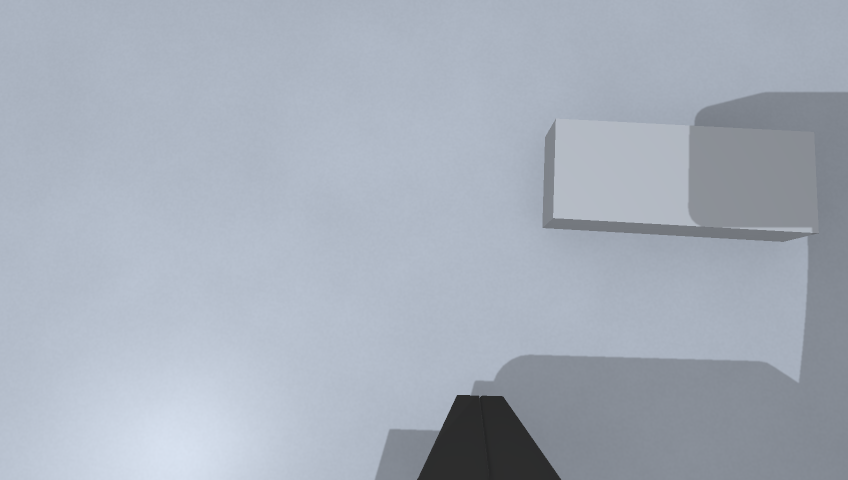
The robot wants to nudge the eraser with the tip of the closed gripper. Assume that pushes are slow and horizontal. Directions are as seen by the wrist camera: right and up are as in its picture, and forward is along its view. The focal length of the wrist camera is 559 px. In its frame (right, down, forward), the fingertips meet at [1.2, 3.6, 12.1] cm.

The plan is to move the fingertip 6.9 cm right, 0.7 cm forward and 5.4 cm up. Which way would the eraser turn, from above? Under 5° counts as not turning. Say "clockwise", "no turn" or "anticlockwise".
anticlockwise

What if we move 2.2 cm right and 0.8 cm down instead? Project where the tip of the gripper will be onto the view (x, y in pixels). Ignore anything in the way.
[580, 445]

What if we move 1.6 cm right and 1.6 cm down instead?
[552, 479]
